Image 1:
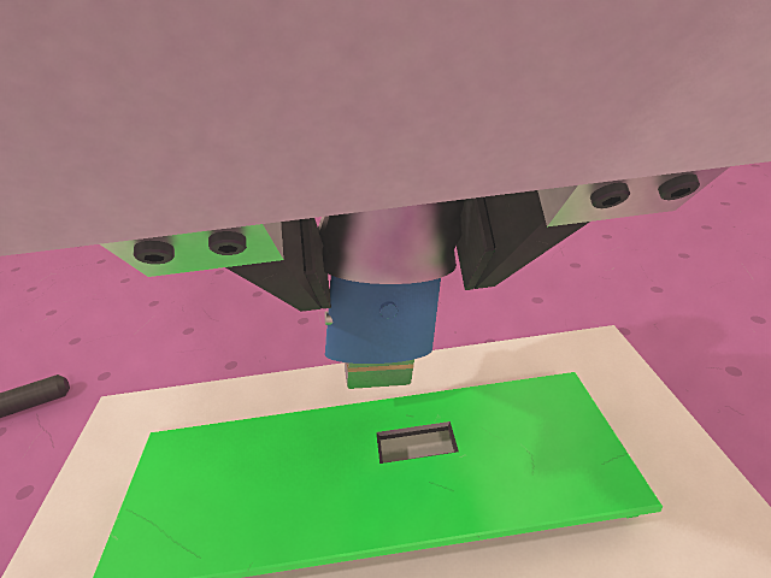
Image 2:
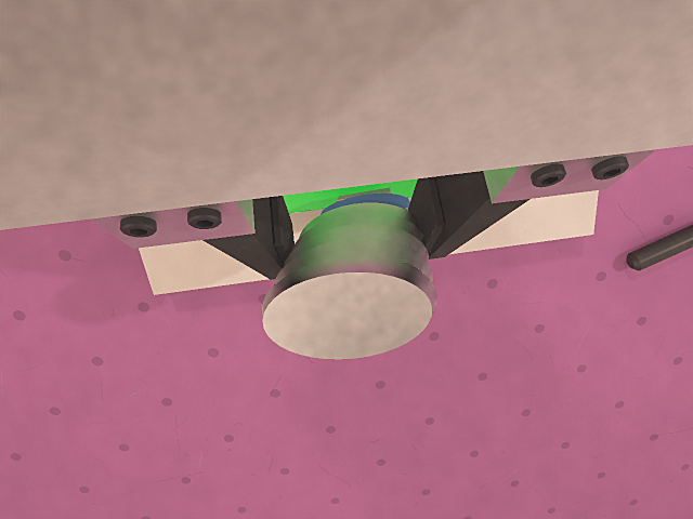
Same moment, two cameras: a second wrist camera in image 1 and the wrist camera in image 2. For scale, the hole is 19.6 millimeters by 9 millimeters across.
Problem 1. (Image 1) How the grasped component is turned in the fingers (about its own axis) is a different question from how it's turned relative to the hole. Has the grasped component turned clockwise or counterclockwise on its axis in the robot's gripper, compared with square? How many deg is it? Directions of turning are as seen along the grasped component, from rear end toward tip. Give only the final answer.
Counterclockwise, 5 degrees

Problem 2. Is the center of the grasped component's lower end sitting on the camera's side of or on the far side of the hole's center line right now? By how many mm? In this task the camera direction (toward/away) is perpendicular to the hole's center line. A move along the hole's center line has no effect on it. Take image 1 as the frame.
Far side, 13.3 mm

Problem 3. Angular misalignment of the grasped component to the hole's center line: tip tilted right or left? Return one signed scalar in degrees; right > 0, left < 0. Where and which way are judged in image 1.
-10

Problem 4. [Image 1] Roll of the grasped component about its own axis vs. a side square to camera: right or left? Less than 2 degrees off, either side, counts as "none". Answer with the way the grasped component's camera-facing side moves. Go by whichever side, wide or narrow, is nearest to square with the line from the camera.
Right

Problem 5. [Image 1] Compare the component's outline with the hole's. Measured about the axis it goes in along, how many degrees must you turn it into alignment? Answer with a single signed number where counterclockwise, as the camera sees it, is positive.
-4 degrees

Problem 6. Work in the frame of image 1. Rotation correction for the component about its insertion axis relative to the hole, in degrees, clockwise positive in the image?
+4
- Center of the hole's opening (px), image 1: (416, 441)
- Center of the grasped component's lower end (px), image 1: (377, 378)
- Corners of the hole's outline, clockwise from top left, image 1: (379, 434), (447, 424), (455, 449), (382, 460)
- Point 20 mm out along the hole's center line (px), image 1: (412, 389)
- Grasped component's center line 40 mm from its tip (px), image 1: (389, 253)
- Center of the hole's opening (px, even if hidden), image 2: (335, 159)
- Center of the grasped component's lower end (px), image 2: (366, 201)
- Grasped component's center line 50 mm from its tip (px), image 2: (356, 257)
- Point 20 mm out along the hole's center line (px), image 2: (339, 169)
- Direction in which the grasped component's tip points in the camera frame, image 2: [0.09, -0.40, 0.91]
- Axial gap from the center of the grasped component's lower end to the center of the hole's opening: 12.5 mm
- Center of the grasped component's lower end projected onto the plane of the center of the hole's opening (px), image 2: (362, 192)
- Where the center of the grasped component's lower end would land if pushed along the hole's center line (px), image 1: (381, 409)
